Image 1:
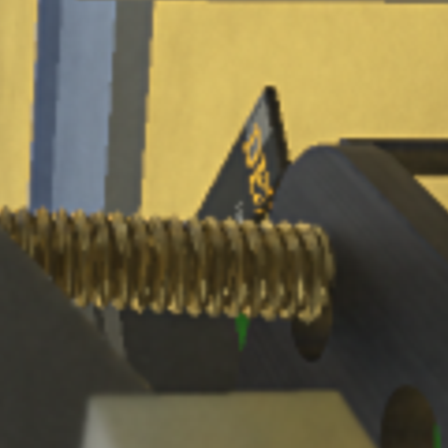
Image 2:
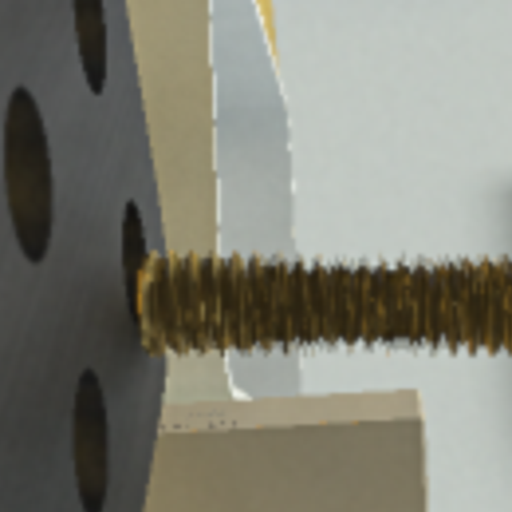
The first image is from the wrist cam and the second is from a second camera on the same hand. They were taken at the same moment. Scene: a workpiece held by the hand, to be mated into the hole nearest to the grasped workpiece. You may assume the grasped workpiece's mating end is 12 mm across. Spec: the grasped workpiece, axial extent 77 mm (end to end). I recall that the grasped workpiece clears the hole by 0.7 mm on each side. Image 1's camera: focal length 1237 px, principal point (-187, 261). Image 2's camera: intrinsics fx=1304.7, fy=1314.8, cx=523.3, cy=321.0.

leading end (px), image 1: (314, 273)
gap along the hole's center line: 0 mm
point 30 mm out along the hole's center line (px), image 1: (65, 304)
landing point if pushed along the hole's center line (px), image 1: (319, 273)
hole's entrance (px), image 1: (310, 308)
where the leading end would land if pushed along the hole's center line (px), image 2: (142, 303)
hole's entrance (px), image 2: (135, 262)

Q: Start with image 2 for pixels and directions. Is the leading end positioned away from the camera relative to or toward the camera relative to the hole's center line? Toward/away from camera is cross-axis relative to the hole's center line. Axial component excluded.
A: away
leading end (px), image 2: (147, 303)

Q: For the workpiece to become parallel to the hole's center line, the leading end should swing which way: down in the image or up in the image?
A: down

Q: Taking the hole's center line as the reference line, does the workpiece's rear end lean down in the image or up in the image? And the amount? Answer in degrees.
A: down, 3.4°
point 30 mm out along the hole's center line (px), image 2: (417, 248)
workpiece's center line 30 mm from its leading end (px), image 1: (69, 257)

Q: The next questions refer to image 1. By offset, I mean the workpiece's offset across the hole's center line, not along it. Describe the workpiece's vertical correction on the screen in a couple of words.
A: Move it down

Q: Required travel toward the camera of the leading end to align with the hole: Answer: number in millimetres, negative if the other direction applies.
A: -3
